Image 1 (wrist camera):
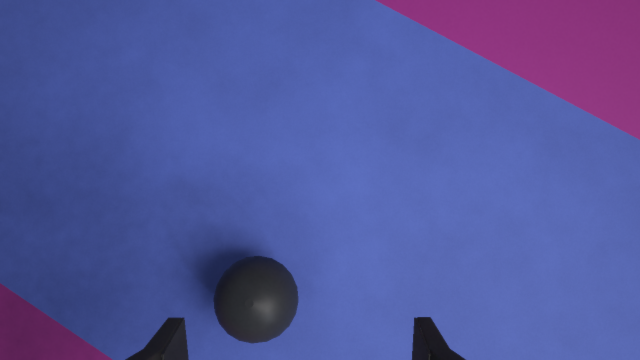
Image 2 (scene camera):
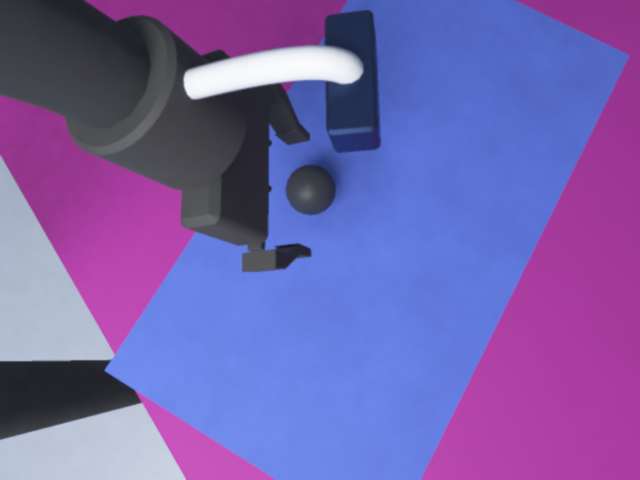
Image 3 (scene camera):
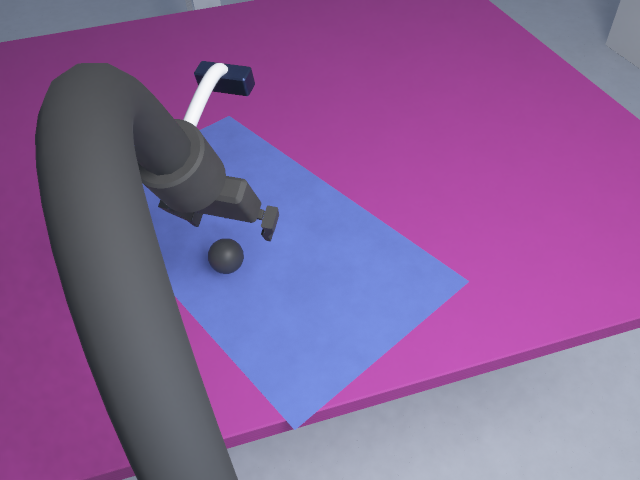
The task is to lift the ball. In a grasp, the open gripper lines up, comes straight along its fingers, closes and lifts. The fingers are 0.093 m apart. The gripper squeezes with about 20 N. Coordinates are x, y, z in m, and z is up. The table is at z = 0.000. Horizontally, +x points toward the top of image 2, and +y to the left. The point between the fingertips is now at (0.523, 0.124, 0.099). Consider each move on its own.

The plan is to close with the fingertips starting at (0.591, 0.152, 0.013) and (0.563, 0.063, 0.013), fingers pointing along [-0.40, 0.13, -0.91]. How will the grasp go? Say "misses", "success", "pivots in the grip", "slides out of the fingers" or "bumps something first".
slides out of the fingers

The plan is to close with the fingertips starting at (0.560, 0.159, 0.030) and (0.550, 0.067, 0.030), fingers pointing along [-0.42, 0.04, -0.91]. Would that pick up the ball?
Yes.

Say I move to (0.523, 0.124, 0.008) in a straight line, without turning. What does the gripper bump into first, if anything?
The ball
